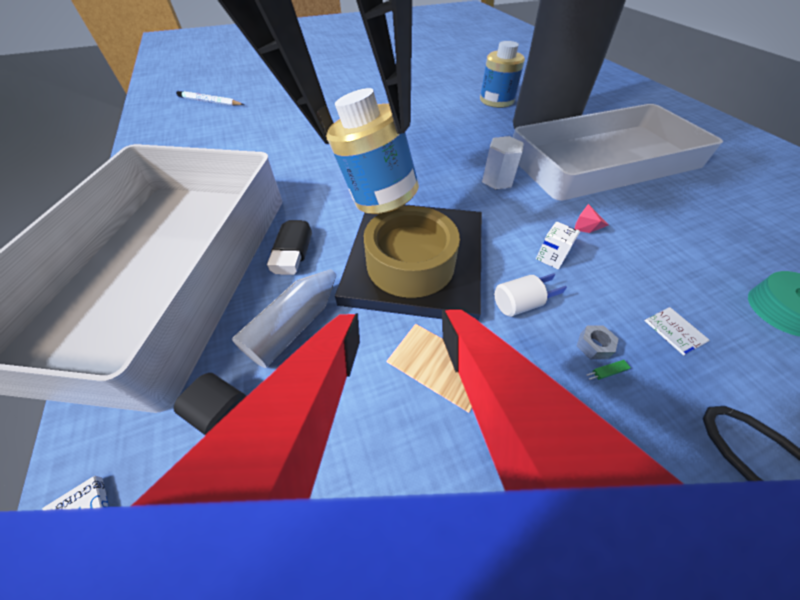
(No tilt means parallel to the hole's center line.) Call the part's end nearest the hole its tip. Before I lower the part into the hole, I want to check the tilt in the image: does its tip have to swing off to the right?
No
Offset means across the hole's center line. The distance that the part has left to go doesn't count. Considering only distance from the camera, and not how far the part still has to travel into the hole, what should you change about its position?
Move it closer to the camera
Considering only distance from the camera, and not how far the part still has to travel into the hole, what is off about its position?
It is too far from the camera
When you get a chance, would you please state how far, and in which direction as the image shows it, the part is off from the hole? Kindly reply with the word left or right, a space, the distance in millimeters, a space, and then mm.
left 17 mm
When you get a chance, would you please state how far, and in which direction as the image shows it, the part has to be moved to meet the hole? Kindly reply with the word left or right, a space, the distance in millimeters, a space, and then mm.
right 17 mm
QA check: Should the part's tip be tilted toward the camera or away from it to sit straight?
The tip should be tilted 5.8° away from the camera.
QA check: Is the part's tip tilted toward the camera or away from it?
The tip is tilted 5.8° toward the camera.
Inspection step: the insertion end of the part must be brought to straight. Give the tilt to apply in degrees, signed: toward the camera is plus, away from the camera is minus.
-5.8°
